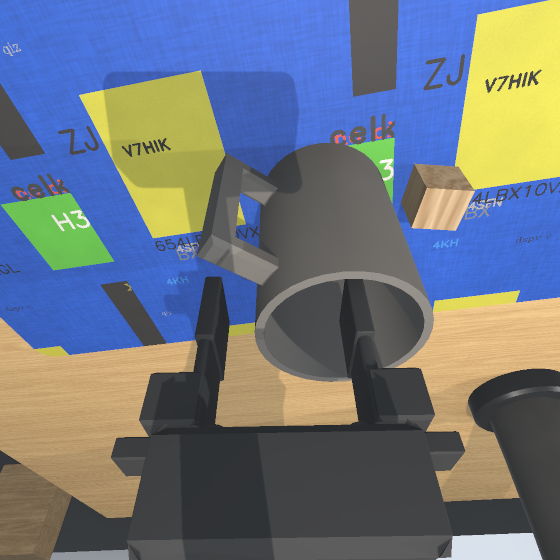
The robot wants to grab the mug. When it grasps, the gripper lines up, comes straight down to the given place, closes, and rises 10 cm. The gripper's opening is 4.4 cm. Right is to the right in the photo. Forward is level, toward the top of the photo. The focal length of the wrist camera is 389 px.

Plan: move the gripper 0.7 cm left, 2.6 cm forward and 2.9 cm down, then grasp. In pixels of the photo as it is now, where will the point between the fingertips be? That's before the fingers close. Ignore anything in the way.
(265, 198)

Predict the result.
A finger hits the mug on the way in.

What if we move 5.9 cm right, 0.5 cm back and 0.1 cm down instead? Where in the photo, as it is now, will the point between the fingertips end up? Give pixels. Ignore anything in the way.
(433, 305)

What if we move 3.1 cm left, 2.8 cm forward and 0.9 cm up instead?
(185, 261)

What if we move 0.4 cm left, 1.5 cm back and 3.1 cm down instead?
(274, 271)

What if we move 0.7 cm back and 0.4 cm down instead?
(283, 304)

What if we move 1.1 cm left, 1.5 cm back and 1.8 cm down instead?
(258, 293)

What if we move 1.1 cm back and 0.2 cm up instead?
(283, 321)
